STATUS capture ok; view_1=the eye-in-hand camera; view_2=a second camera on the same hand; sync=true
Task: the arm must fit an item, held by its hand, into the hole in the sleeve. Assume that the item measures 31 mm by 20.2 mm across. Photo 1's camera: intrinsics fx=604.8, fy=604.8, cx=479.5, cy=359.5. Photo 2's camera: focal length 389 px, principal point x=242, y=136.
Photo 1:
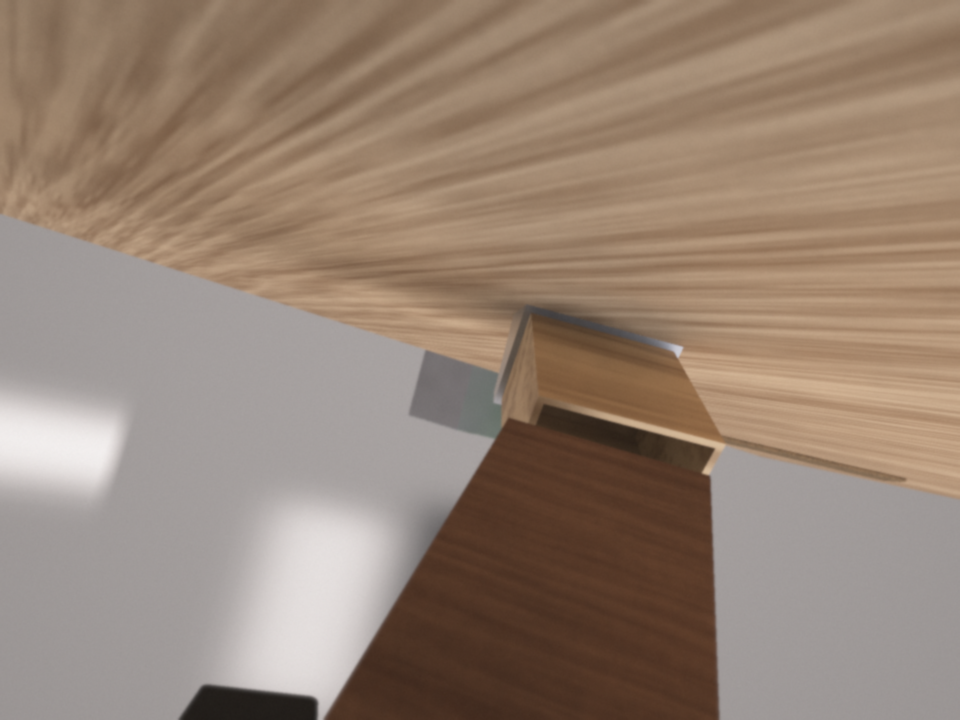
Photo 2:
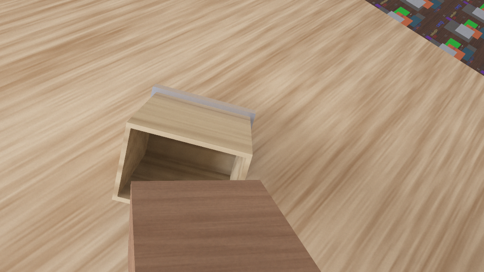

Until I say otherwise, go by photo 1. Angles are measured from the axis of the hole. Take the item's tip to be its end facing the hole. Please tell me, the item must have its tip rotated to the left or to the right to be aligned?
To the left.

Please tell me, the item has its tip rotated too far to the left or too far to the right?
Too far to the right.

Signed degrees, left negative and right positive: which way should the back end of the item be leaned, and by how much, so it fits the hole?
+14°

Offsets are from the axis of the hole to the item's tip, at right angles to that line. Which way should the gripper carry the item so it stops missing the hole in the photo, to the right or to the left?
It should carry it to the right.

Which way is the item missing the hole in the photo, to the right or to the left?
It's missing it to the left.

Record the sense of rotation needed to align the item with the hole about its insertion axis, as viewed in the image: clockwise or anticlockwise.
clockwise

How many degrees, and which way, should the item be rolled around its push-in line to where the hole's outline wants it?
8° clockwise.

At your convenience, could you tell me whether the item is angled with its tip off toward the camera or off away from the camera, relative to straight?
Away

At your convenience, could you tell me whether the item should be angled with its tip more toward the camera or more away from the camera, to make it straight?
Toward

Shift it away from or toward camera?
Away

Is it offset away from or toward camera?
Toward

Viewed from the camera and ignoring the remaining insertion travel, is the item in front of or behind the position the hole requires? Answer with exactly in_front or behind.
in_front
